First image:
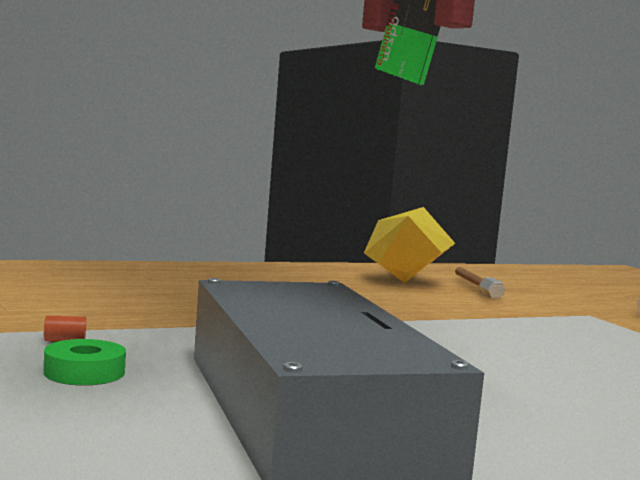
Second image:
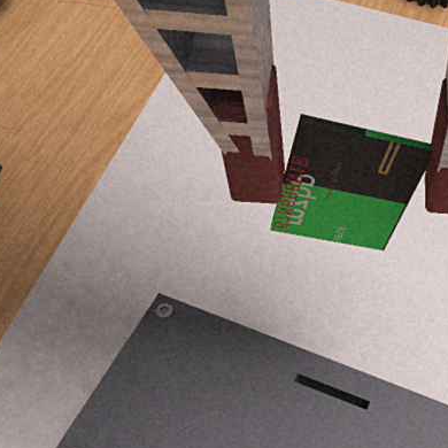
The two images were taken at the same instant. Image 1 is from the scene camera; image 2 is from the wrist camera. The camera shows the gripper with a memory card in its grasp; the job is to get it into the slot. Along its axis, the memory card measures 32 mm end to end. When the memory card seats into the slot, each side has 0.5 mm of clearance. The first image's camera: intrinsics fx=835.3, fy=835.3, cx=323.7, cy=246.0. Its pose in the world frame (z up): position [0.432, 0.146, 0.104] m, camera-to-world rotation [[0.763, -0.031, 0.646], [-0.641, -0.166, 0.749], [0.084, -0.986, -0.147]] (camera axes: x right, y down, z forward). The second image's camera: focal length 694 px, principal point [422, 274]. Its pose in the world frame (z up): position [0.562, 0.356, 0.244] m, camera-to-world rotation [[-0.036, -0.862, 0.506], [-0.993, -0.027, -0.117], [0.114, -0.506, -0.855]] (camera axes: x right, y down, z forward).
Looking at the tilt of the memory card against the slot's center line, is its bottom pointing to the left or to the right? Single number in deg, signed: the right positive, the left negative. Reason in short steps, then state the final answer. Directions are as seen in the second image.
Bottom at [328, 237]
30 mm back along its center line: [366, 140]
If it were straight, that would be at [328, 141]
The difference has a component of 38.6 px to the right
At about 5.79 px/mm, that's 38.6 / 5.79 = 6.7 mm
Its back end leans asin(6.7 / 30) = 13° that way, so its bottom points to the left
Answer: -13

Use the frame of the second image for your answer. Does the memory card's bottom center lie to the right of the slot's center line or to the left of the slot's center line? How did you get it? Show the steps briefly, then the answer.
Bottom at [328, 237], slot at [332, 391]
Gap along the axis ≈ 87.4 mm
Pushed straight in, it lands at [329, 389]
Its miss has a component of 3.0 px to the left
Scale that way ≈ 3.19 px/mm
Offset = 3.0 / 3.19 = 0.9 mm
Answer: left

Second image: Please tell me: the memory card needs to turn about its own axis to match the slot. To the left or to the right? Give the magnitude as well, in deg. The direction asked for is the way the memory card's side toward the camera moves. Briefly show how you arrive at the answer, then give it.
Across its bottom, its midline runs from [270, 226] to [383, 247]
Matched to the slot, that would run from [276, 211] to [380, 263]
So it's rolled about 21° to the right
Answer: 21° left

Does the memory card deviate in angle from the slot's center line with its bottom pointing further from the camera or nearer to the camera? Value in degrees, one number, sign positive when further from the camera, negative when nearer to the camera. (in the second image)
-2

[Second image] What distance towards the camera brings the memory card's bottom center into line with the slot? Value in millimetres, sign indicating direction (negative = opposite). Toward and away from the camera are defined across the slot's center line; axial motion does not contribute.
0.7

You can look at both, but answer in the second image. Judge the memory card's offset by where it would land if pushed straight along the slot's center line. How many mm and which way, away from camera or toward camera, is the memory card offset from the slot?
0.7 mm away from the camera.
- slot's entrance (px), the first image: [375, 320]
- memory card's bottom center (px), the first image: [398, 76]
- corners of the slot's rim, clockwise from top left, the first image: [359, 311], [367, 311], [392, 328], [384, 328]
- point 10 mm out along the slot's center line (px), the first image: [378, 293]
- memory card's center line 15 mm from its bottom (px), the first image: [410, 33]
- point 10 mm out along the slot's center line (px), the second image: [332, 379]
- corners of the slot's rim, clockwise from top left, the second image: [298, 373], [370, 401], [366, 410], [293, 381]
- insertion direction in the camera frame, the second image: [-0.11, 0.51, 0.85]
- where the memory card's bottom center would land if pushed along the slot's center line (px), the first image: [375, 319]

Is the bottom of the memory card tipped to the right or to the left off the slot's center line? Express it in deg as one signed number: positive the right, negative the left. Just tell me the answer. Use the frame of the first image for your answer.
-11

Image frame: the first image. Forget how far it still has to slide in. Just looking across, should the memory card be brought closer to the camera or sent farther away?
closer

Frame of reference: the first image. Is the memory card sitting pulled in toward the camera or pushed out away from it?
Pushed out away from the camera, 1.1 mm.
